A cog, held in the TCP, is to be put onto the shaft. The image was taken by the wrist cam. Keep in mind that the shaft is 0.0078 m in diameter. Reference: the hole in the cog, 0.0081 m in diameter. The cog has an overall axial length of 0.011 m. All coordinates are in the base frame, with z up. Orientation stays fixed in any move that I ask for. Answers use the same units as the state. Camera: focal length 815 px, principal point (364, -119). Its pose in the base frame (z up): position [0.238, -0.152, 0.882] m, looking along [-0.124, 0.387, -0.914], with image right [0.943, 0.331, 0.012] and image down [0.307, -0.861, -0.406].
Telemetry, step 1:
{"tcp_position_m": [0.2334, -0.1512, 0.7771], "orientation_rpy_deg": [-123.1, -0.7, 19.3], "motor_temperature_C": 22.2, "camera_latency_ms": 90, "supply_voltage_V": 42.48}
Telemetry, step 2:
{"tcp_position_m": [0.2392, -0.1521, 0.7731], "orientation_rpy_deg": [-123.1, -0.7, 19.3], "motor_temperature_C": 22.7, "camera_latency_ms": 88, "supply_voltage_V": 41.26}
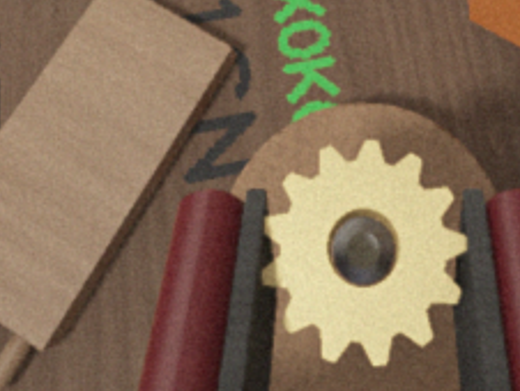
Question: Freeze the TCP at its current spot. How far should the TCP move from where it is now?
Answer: [0.0000, 0.0000, 0.0000]

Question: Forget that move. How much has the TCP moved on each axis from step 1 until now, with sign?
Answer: [0.0058, -0.0009, -0.0040]

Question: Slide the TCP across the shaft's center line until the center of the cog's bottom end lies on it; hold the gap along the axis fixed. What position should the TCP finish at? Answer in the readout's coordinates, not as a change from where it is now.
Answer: [0.2392, -0.1520, 0.7731]
